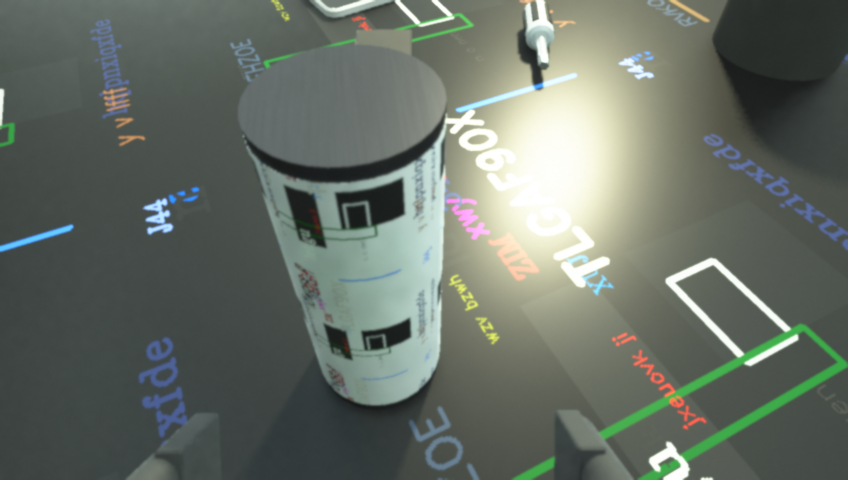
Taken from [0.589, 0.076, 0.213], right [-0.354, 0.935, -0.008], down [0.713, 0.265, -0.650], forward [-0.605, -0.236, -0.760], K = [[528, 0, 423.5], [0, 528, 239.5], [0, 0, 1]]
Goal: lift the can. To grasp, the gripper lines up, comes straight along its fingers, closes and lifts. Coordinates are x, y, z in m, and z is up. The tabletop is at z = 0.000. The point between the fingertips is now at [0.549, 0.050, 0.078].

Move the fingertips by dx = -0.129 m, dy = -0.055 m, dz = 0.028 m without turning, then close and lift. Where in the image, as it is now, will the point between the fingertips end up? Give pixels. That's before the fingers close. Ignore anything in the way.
[384, 52]

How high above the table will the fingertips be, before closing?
0.106 m

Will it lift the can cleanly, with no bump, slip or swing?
No.
